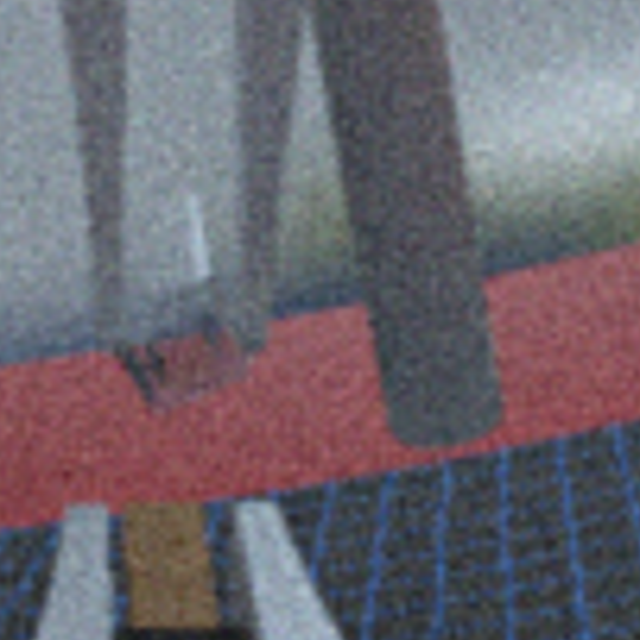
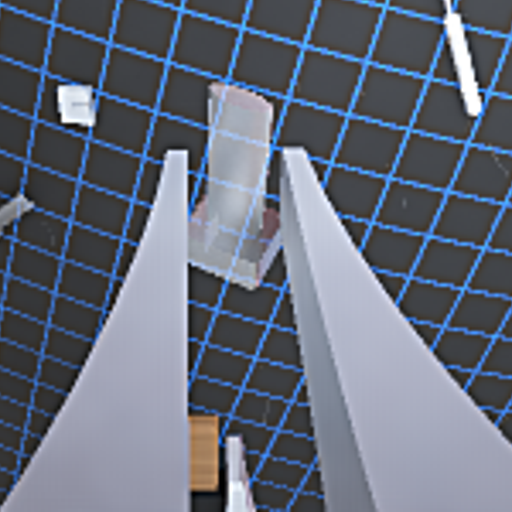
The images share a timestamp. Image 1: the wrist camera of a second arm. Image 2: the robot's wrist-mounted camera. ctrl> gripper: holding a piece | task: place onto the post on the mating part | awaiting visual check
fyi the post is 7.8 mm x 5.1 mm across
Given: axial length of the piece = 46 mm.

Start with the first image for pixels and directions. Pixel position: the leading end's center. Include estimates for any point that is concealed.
(184, 364)
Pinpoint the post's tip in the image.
(161, 518)
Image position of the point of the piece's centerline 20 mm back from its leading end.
(177, 291)
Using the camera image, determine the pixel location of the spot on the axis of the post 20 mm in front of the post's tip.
(153, 443)
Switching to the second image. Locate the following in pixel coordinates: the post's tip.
(200, 421)
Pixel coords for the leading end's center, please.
(232, 252)
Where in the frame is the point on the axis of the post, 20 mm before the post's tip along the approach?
(201, 372)
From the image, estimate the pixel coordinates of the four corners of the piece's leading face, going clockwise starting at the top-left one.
(211, 213), (283, 242), (254, 291), (179, 260)
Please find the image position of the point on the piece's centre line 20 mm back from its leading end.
(235, 192)
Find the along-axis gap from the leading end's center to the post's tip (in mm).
54.9
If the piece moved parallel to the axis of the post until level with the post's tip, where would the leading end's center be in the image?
(226, 407)
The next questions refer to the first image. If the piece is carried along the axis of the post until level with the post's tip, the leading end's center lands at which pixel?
(214, 547)
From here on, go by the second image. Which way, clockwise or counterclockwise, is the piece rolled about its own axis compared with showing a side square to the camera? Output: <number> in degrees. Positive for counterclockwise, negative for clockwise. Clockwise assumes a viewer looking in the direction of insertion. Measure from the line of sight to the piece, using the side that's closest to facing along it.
-24
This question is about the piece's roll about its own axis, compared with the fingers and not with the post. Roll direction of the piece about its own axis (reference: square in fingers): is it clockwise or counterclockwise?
clockwise
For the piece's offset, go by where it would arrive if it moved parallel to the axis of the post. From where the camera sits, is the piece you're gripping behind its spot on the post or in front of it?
Behind
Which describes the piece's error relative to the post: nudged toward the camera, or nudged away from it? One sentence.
It's nudged away from the camera.
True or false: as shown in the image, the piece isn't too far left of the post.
True
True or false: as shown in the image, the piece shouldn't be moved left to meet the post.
False
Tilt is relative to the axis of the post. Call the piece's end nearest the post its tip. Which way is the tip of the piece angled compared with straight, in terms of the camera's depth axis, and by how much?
Away from the camera, 11°
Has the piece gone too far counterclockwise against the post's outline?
No
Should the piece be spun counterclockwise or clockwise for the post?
Counterclockwise
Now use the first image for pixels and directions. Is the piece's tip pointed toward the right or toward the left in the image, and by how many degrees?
Toward the left, 2°
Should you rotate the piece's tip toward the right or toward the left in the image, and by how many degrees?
Toward the right, 2°
